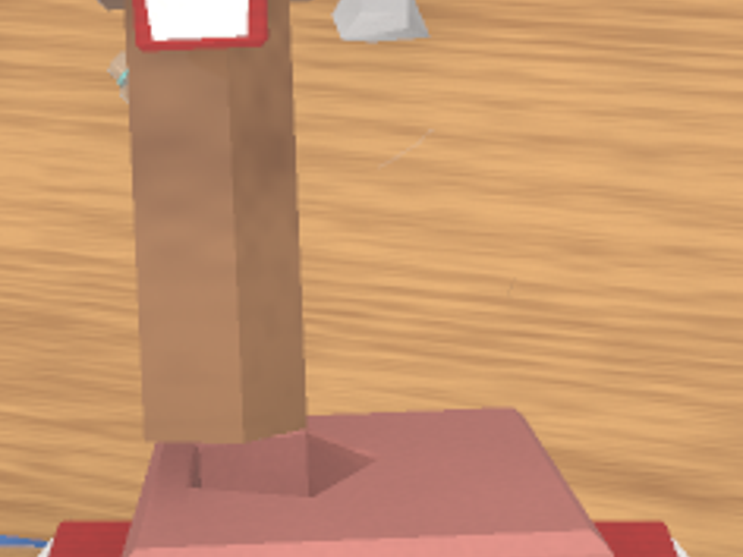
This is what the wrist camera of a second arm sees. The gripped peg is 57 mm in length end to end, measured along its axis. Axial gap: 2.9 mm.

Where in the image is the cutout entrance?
(276, 460)

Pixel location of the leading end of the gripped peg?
(220, 431)

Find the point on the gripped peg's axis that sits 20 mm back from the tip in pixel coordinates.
(210, 204)

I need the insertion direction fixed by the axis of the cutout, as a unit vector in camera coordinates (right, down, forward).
[0.04, 0.98, 0.21]

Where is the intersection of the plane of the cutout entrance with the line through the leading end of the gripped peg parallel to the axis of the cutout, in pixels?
(222, 462)

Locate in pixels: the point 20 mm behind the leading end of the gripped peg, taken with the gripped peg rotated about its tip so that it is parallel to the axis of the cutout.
(207, 206)

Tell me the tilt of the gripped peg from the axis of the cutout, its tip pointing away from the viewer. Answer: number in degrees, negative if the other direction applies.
-10.6

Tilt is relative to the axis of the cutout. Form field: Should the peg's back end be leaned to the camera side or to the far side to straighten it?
The back end should be leaned 10.6° to the camera side.

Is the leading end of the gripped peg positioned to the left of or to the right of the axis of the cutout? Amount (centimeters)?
0.48 cm left

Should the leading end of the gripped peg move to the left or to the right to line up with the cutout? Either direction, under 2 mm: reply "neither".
right

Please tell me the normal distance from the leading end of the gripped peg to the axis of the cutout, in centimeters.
0.48
